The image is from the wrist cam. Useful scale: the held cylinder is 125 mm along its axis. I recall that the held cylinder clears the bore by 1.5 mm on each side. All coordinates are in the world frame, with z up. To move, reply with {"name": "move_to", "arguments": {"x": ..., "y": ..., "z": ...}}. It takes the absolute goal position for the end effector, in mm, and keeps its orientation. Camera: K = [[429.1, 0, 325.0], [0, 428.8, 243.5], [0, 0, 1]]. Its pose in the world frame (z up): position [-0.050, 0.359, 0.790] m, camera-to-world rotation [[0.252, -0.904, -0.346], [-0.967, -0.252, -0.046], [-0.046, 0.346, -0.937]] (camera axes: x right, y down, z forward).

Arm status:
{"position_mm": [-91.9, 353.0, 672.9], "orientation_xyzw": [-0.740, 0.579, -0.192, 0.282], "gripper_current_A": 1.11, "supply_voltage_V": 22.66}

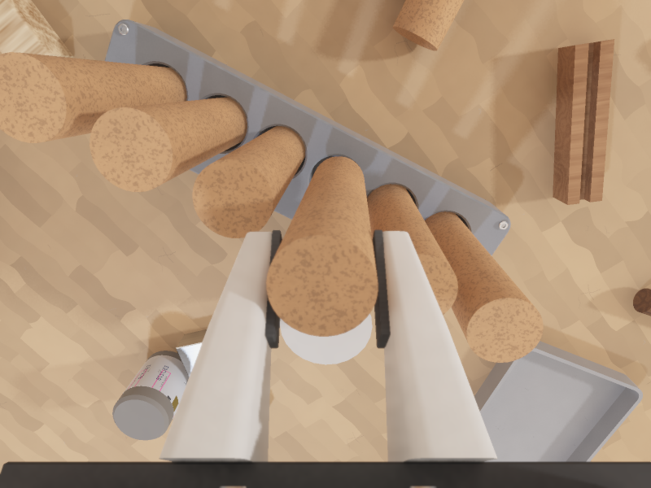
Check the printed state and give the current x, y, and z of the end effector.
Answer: [-91.9, 353.0, 672.9]

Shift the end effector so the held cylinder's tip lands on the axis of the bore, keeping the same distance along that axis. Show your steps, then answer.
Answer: Now at [-91.9, 353.0, 672.9]
Move by [-4.0, 0.9, 0.0]
x: -91.9 - 4.0 = -95.9
y: 353.0 + 0.9 = 353.9
z: 672.9 + 0.0 = 672.9
Answer: {"name": "move_to", "arguments": {"x": -95.9, "y": 353.9, "z": 672.9}}
